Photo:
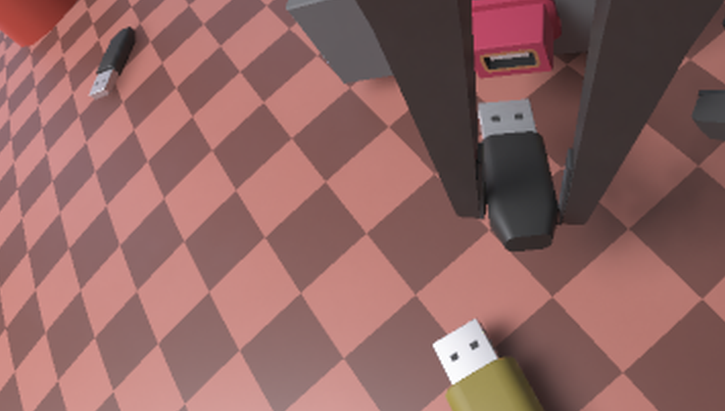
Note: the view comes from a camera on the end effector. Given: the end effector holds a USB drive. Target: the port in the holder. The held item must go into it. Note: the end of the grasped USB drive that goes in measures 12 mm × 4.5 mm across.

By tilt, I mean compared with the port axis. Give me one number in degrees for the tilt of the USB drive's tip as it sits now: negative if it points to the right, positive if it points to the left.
+10.7°
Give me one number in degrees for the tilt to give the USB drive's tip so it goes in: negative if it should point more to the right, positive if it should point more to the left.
-10.7°
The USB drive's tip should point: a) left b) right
b
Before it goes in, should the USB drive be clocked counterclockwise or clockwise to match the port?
counterclockwise
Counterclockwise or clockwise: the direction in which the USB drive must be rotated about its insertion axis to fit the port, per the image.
counterclockwise
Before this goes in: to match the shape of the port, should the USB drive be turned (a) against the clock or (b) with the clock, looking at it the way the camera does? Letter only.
a
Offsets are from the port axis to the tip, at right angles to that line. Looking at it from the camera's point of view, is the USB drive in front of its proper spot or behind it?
behind
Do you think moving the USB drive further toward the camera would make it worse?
No
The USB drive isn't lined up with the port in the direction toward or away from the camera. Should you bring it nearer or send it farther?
Nearer
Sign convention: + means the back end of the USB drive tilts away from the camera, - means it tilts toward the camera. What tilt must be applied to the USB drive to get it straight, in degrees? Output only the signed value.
+9.3
